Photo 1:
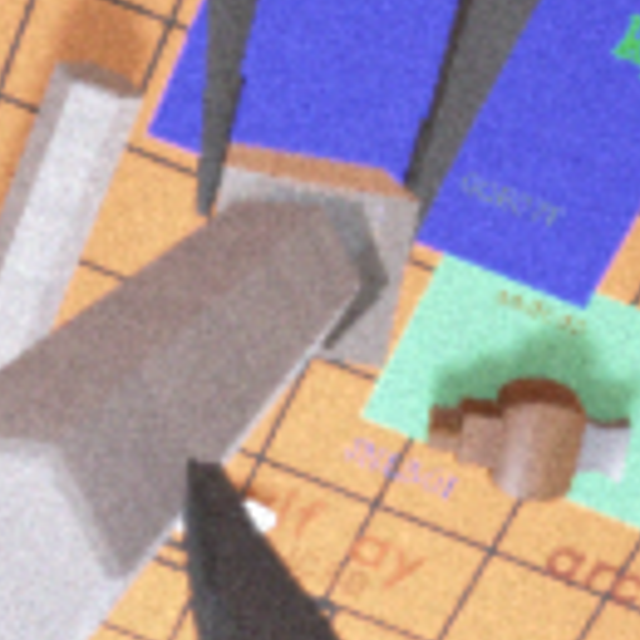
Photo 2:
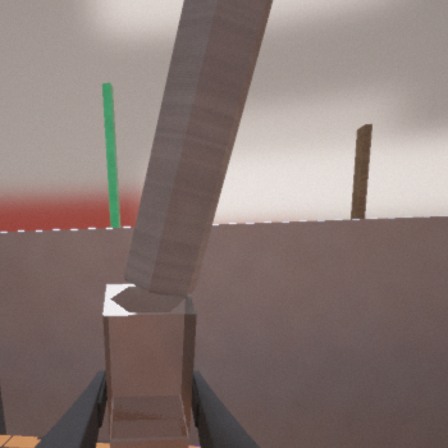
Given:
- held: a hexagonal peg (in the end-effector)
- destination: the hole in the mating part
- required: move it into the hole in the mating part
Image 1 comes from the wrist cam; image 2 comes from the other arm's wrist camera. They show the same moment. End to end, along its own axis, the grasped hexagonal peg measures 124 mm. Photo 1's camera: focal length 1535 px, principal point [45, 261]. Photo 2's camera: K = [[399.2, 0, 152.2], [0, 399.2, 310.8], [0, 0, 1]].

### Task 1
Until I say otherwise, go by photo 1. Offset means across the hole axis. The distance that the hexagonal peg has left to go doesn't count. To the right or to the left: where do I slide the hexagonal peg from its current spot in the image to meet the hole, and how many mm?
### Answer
To the right, 4.6 mm
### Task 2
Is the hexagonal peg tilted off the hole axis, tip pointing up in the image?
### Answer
Yes
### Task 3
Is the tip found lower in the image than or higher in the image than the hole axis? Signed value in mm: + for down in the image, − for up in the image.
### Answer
0.3
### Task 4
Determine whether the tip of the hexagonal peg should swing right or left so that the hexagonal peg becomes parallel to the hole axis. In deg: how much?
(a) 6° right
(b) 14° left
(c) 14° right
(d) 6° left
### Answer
b
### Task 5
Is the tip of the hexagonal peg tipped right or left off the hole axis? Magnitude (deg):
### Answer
Right, 14°
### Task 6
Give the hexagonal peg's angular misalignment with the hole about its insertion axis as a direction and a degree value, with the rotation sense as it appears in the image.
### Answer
anticlockwise 8 deg
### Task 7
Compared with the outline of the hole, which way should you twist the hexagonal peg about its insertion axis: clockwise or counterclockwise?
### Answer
Twist it clockwise.
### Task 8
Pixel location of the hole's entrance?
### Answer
[304, 268]
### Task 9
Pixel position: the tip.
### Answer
[278, 273]
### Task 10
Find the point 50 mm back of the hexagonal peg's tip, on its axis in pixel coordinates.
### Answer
[195, 353]
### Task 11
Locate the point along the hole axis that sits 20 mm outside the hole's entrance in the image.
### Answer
[308, 285]
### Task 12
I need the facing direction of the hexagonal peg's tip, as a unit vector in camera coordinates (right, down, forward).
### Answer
[0.38, -0.22, 0.90]
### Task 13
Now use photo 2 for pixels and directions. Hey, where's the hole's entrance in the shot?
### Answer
[148, 298]
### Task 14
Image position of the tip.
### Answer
[159, 287]
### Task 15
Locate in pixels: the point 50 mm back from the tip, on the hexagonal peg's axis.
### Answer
[191, 154]
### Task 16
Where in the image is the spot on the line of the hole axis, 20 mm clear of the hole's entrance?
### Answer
[148, 249]
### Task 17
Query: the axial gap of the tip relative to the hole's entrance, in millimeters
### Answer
4.2 mm
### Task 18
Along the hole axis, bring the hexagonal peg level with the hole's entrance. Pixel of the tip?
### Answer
[159, 296]
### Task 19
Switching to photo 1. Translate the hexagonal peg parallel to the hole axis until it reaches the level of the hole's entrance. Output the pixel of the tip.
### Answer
[278, 269]
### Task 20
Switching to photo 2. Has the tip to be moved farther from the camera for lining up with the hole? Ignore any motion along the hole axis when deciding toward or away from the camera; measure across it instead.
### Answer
No
